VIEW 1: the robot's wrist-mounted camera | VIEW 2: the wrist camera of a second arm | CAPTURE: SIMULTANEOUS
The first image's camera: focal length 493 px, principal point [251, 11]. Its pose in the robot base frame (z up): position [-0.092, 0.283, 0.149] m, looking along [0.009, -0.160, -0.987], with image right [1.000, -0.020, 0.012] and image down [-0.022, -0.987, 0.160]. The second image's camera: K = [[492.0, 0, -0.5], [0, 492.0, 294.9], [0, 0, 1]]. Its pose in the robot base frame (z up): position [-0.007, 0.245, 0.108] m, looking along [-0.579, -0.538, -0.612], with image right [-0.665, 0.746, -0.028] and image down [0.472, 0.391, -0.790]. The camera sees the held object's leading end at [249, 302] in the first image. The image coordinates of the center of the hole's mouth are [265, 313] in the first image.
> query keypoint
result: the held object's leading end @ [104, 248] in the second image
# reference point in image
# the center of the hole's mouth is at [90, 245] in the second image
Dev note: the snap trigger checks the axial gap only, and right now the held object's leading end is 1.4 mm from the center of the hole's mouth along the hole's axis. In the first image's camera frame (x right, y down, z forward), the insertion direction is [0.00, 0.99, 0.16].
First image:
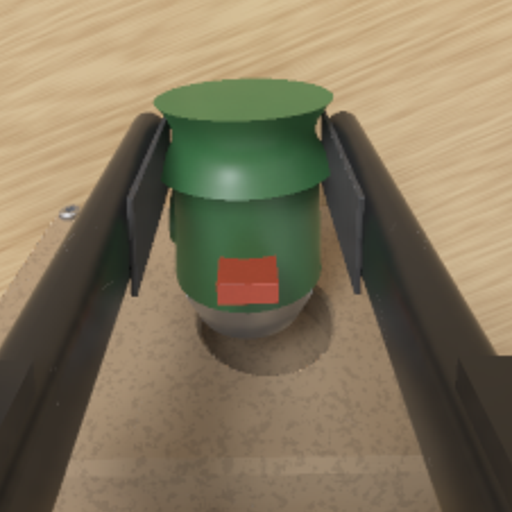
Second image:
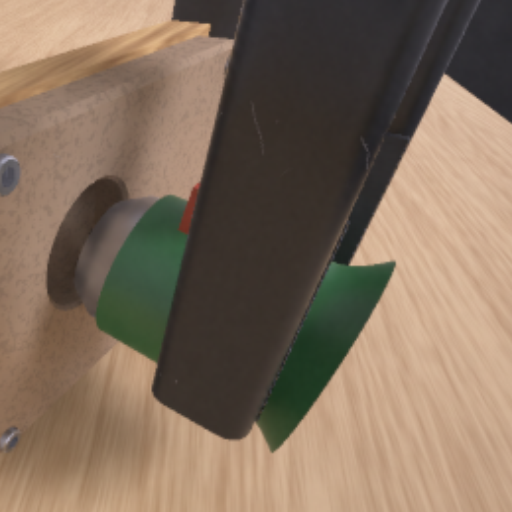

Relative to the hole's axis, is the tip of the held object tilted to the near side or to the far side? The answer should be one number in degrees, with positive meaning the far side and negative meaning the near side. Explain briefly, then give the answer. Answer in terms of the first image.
If it were straight, the held object would be seen about 50° from end-on
It's seen about 56° from end-on
Its tail end leans 56 - 50 = 6° to the far side, so its tip points to the near side
=> -6
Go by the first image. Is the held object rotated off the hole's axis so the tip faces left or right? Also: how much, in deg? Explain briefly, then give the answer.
Tip at [249, 302]
30 mm back along its center line: [246, 176]
If it were straight, that would be at [249, 182]
The difference has a component of 4.0 px left
At about 4.42 px/mm, that's 4.0 / 4.42 = 0.9 mm
Its tail end leans asin(0.9 / 30) = 2° that way, so its tip points right
=> right, 2 degrees
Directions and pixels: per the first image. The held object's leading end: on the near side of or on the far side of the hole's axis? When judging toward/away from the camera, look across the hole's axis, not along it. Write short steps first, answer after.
The first image: tip at [249, 302], hole at [265, 313]
The second image: tip at [104, 248], hole at [90, 245]
Let g be the gap along the axis, d the offset away from the first image's camera, and s the offset to the right in the first image
s ≈ -3.7 mm
In the first image it looks 2.2 mm out along the axis: 0.76 g + 0.65 d + 0.01 s = 2.2
In the second image it looks -0.6 mm across the axis (down is positive): 0.82 d + 0.57 s = -0.6
Solving: g = 1.4 mm, d = 1.8 mm
=> far side
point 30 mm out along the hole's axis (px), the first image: [266, 192]
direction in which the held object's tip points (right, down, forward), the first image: [0.03, 1.00, 0.06]
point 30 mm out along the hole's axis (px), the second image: [221, 299]
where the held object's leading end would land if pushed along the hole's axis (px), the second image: [99, 246]
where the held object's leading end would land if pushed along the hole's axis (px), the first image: [249, 307]
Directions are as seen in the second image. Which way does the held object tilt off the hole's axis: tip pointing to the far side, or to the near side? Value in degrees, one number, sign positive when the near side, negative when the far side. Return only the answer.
5
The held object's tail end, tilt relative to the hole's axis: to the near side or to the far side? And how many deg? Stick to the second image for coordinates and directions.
far side, 5 degrees
